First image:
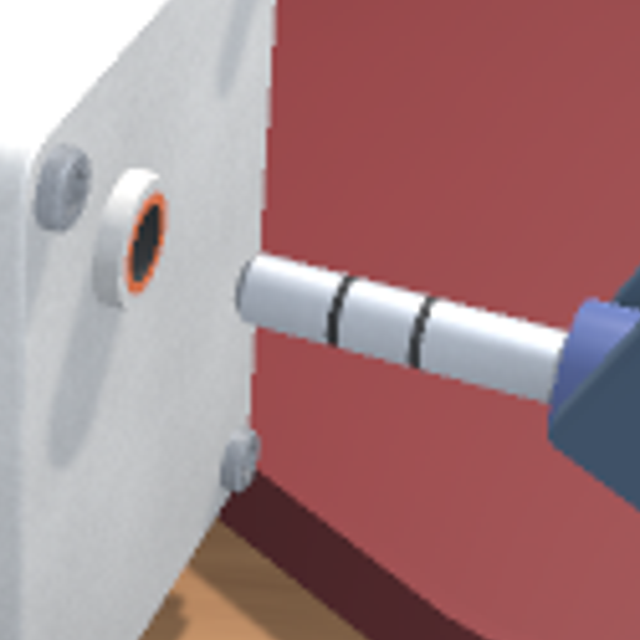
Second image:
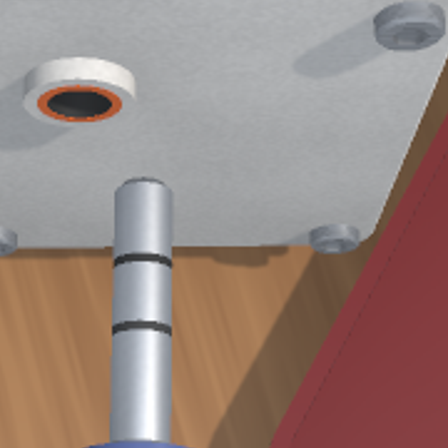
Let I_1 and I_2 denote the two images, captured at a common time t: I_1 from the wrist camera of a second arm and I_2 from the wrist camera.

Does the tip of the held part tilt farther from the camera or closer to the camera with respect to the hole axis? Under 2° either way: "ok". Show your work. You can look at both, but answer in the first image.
If it were straight, the held part would be seen about 74° from end-on
It's seen about 74° from end-on
Its rear end leans 74 - 74 = 0°
Answer: ok
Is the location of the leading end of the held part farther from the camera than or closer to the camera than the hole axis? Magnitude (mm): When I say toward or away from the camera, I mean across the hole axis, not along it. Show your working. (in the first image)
The first image: tip at [243, 285], hole at [146, 243]
The second image: tip at [143, 185], hole at [79, 104]
Let g be the gap along the axis, d the offset away from the first image's camera, and s the offset downward in the first image
s ≈ 1.5 mm
In the first image it looks 9.3 mm out along the axis: 0.95 g + 0.31 d = 9.3
In the second image it looks 7.2 mm across the axis (right is positive): 0.85 d - 0.53 s = 7.2
Solving: g = 6.7 mm, d = 9.4 mm
Answer: 9.4 mm farther
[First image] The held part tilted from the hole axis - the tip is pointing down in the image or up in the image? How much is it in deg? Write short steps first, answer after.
Tip at [243, 285]
30 mm back along its center line: [570, 371]
If it were straight, that would be at [572, 368]
The difference has a component of 3.3 px down in the image
At about 11.73 px/mm, that's 3.3 / 11.73 = 0.3 mm
Its rear end leans asin(0.3 / 30) = 1° that way, so its tip points up in the image
Answer: 1° up
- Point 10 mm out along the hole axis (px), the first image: [255, 270]
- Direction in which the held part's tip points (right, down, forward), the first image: [-0.92, -0.25, 0.29]
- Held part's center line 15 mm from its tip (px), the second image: [142, 315]
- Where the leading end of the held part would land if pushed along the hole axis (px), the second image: [143, 129]
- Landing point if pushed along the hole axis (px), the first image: [173, 267]
